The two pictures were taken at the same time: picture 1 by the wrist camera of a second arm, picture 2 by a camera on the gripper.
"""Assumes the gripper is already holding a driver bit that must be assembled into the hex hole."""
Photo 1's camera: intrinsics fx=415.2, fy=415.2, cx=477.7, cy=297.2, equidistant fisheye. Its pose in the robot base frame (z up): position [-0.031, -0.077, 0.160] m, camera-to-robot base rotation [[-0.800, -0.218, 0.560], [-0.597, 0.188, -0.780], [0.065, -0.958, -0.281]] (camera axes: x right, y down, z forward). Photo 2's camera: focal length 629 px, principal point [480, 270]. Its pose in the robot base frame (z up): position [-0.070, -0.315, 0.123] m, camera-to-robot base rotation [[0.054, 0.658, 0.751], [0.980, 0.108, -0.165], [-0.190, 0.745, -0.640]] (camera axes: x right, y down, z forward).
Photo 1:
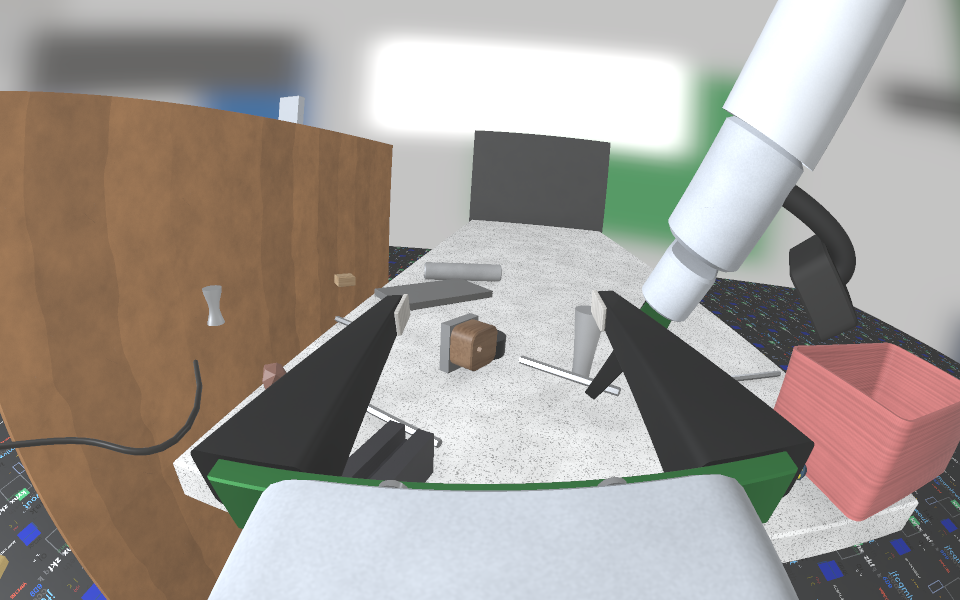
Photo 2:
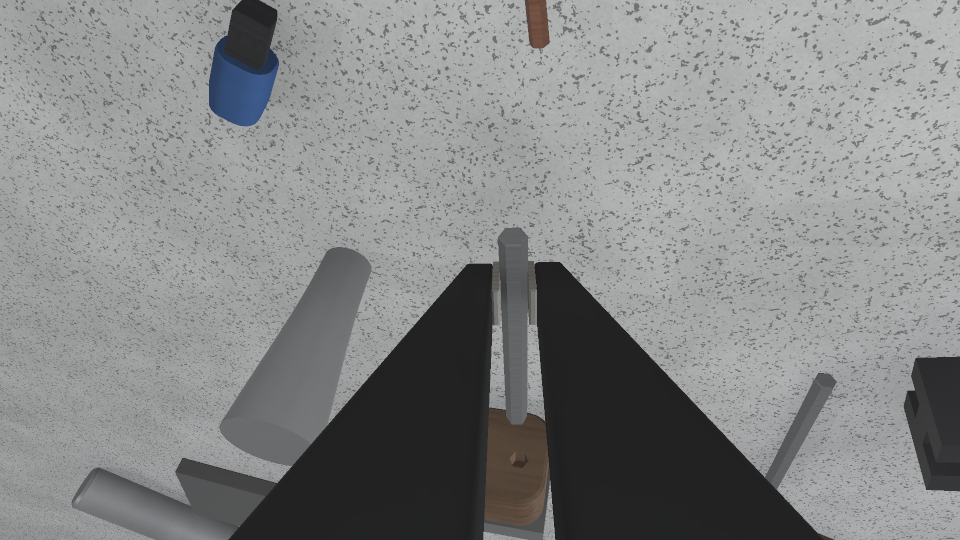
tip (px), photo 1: [520, 359]
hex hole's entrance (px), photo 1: [479, 349]
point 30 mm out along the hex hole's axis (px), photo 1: [510, 360]
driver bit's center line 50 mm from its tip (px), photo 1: [579, 379]
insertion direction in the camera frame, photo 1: [-0.80, -0.22, 0.56]
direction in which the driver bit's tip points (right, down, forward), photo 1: [-0.80, -0.22, 0.56]
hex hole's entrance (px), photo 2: [518, 459]
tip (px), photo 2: [516, 416]
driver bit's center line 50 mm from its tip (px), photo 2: [514, 320]
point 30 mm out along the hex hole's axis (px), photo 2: [518, 419]
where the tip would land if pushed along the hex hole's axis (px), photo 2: [517, 469]
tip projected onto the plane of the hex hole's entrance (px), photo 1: [479, 345]
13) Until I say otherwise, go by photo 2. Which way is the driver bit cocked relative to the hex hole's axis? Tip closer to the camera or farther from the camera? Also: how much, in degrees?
0°
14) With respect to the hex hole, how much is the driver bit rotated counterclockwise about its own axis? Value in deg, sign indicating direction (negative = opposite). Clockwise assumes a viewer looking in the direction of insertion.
10
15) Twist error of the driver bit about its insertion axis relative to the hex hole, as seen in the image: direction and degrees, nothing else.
counterclockwise 10°
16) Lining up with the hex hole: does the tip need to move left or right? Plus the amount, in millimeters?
right, 0.5 mm
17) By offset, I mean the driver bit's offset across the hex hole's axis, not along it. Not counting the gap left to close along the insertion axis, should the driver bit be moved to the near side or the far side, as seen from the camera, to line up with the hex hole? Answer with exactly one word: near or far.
far
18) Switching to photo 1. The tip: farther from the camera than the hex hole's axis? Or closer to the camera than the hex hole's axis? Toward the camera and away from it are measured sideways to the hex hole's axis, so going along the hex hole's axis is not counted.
closer
